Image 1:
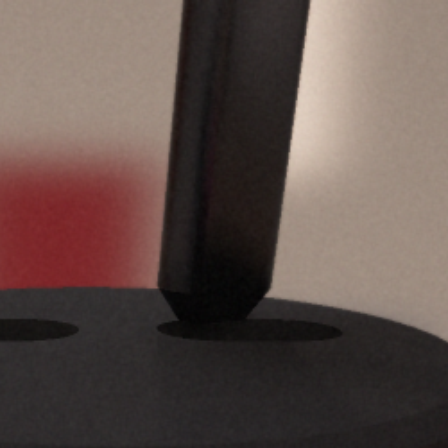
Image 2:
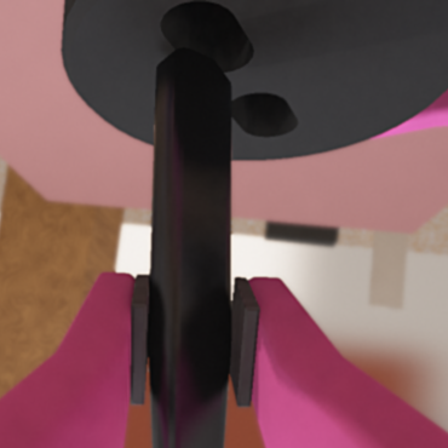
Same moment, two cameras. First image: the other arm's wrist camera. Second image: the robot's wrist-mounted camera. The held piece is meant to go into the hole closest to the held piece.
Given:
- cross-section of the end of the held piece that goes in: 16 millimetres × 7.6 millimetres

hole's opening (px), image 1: (248, 329)
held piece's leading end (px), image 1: (211, 318)
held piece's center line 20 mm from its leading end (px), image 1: (230, 150)
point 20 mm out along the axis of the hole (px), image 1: (261, 154)
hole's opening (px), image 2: (208, 40)
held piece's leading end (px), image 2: (194, 60)
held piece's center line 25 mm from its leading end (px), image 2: (192, 179)
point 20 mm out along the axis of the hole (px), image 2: (207, 142)
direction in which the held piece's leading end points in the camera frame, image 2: [0.02, -0.97, 0.23]
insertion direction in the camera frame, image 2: [0.02, -0.98, 0.18]
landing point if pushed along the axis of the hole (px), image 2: (194, 57)
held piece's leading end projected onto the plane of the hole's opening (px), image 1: (211, 322)
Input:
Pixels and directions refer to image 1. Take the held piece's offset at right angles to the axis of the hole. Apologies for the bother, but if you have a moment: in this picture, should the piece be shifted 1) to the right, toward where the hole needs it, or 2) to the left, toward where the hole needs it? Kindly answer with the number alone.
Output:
1
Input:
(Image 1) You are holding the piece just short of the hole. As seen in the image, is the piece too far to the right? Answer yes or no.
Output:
No
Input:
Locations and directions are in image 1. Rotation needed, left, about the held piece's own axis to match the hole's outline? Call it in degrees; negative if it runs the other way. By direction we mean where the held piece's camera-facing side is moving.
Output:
30
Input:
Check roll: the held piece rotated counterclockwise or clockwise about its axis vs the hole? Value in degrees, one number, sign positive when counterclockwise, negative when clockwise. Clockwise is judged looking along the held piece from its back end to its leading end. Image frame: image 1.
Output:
30
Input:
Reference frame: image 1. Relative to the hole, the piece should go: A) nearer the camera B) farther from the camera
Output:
A
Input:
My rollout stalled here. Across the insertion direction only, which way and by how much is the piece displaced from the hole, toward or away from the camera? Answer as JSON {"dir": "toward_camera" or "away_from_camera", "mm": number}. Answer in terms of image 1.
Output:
{"dir": "away_from_camera", "mm": 3.7}
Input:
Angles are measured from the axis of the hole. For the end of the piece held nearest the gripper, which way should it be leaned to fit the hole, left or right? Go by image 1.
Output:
left
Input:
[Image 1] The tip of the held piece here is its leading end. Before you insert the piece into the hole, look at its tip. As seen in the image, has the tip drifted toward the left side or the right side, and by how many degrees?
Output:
The left side, 3 degrees
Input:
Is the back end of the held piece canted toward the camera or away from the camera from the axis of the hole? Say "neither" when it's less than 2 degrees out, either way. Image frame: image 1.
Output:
neither
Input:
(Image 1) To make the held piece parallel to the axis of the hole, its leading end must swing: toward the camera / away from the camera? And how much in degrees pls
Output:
1 degree toward
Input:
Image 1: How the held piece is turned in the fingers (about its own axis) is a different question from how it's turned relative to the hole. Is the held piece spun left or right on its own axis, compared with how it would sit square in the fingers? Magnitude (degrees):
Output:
31 degrees left
